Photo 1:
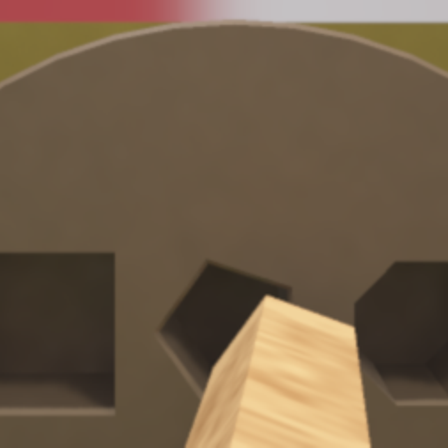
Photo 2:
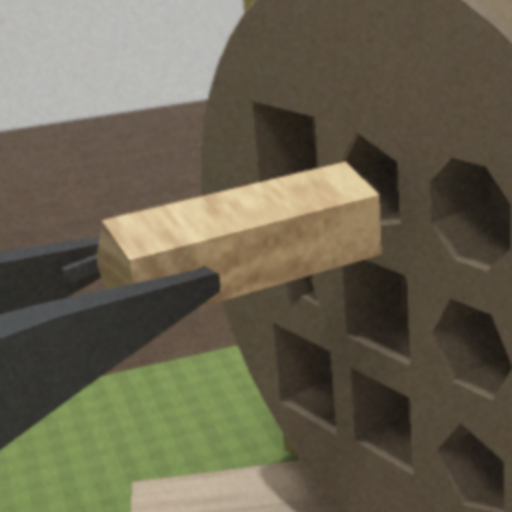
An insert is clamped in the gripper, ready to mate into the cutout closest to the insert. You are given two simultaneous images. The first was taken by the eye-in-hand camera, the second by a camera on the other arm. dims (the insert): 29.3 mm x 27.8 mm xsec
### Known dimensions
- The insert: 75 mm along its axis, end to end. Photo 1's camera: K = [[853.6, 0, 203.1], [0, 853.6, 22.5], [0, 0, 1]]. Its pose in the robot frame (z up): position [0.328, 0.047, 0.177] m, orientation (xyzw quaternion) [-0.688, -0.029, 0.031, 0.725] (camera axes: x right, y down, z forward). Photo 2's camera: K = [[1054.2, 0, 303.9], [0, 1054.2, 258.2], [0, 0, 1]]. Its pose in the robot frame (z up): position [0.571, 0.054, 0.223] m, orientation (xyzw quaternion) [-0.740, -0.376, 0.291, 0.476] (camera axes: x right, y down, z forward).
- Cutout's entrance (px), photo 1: (230, 333)
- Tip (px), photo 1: (290, 371)
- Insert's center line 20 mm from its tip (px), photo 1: (286, 410)
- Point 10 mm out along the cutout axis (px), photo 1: (231, 348)
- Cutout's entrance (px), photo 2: (369, 183)
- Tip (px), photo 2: (356, 213)
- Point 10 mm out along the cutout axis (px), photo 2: (344, 191)
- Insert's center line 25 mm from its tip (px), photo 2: (282, 233)
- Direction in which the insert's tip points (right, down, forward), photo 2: [0.86, -0.24, 0.45]
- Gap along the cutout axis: 15.4 mm
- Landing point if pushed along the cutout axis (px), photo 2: (394, 200)
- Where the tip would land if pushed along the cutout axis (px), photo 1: (283, 346)
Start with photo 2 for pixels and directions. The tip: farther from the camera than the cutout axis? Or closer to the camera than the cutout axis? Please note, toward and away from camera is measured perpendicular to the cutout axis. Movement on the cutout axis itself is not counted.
Closer
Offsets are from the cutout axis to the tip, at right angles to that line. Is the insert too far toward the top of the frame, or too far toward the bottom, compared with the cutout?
Too far toward the bottom
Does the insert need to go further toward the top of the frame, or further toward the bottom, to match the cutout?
Further toward the top
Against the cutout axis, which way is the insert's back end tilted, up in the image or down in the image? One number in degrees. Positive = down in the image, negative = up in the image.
-4
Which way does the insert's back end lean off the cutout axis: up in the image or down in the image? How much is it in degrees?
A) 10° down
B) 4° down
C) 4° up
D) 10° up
C
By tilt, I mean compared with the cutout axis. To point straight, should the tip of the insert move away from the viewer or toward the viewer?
away
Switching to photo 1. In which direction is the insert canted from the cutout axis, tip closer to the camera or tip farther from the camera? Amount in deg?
2° farther
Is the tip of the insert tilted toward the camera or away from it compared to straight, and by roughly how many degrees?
Away from the camera, 2°
